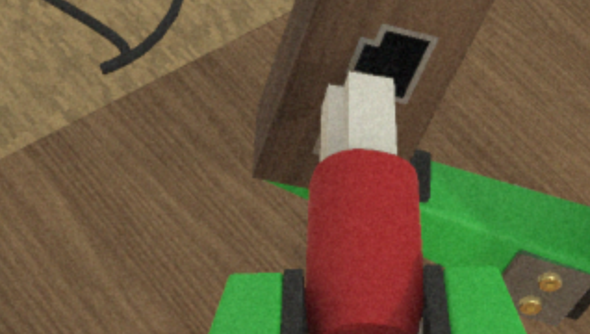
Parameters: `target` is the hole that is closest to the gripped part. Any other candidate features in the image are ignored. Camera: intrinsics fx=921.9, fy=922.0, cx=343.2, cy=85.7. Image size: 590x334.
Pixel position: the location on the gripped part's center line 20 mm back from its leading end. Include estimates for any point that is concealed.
(362, 212)

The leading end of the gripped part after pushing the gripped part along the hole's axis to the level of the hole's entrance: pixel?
(359, 66)

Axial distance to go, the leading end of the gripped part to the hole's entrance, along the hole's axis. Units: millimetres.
8 mm

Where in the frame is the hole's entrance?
(394, 65)

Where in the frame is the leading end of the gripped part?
(361, 100)

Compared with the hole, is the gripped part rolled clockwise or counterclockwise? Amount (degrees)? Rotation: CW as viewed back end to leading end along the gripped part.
5° counterclockwise
